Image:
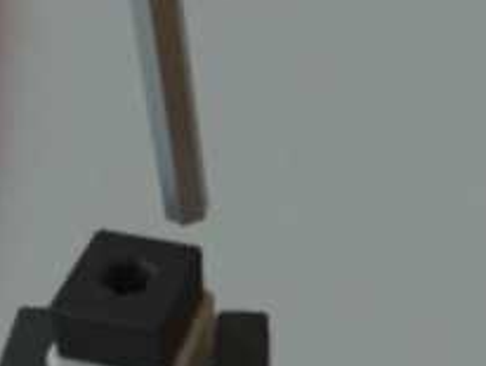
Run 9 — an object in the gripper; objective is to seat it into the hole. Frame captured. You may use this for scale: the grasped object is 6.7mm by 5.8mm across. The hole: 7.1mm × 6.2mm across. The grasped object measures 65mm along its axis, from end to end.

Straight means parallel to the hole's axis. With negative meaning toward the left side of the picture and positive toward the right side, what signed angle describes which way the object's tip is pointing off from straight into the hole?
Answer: +4°
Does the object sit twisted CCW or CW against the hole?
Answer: It sits twisted 7° CCW.
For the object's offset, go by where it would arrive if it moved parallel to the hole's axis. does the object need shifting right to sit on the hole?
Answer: no
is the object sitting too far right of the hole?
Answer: yes
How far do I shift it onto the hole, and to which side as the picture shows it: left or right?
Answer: 9 mm to the left
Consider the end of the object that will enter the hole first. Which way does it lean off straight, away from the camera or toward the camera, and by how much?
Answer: Toward the camera, 2°
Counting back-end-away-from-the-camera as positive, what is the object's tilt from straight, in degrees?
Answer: 2 degrees
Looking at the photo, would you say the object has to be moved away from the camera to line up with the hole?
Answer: No
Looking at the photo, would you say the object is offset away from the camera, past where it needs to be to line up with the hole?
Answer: Yes
